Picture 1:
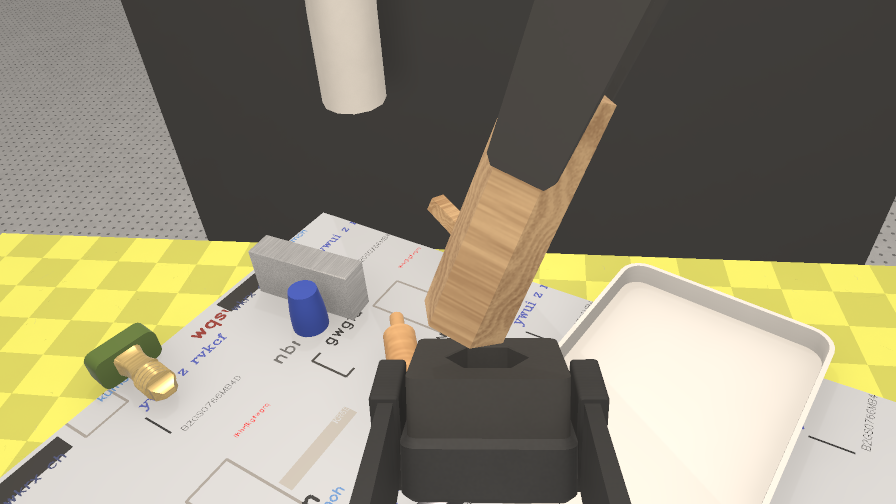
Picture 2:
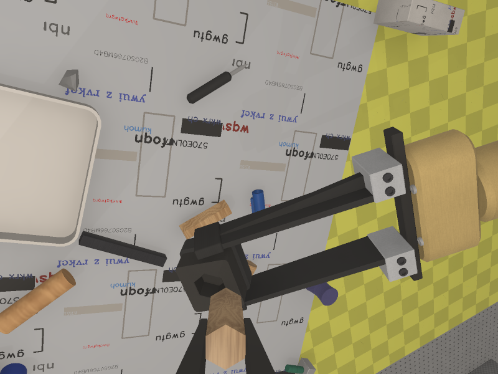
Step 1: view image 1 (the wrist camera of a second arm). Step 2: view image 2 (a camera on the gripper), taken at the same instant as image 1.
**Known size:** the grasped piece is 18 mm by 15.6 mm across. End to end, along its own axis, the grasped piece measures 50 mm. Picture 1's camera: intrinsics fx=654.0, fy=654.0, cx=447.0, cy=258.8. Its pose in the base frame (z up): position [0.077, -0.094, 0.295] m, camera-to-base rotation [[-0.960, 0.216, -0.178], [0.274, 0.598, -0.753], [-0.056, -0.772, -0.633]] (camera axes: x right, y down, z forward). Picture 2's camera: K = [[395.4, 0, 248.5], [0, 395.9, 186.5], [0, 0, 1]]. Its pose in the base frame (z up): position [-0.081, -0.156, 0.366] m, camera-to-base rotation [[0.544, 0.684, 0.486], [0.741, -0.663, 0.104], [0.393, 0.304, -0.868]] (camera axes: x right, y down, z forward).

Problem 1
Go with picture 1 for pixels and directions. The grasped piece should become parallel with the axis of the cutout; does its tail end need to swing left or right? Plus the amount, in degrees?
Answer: Left, 22 deg

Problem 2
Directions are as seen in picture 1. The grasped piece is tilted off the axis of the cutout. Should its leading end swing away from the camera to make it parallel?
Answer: No

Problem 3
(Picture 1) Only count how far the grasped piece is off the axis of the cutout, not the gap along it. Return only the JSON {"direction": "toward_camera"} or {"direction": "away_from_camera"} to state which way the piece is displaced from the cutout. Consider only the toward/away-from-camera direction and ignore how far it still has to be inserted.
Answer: {"direction": "toward_camera"}

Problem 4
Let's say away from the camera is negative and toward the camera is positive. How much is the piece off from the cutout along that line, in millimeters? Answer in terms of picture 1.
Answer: +9.1 mm

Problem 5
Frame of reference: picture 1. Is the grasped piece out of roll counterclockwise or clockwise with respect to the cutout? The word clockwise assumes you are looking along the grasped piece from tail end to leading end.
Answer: Clockwise

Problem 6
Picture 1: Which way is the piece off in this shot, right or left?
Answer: It's off to the left.

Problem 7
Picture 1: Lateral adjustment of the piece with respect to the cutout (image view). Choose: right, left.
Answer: Right

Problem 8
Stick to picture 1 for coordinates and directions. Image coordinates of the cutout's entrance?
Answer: (487, 356)

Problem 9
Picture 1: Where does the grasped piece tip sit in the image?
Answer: (463, 321)

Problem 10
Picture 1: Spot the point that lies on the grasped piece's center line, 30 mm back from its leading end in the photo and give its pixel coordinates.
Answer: (521, 188)

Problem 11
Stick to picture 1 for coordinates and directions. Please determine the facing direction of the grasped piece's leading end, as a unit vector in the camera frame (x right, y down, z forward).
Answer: [-0.34, 0.84, 0.43]

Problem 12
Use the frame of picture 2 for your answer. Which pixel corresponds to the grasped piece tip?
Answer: (225, 304)

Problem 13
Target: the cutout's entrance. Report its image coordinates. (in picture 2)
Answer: (210, 287)

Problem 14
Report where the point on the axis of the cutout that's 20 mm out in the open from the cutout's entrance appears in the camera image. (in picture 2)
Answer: (202, 314)

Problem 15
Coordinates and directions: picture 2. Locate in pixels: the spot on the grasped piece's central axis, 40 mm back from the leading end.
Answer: (225, 336)

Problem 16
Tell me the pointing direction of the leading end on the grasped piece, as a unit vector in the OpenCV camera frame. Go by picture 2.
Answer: [-0.06, -0.04, 1.00]

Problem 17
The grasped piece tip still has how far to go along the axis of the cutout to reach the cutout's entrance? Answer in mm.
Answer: 10.0 mm

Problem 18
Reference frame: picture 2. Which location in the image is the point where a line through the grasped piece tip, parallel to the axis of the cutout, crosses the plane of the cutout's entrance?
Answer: (228, 291)

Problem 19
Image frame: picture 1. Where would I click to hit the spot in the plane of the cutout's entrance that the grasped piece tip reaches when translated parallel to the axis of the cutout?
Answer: (463, 369)

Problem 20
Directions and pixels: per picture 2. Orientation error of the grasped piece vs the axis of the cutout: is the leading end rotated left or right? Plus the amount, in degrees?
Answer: Left, 3 deg

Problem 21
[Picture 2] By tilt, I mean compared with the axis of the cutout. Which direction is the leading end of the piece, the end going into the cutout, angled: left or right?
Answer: left
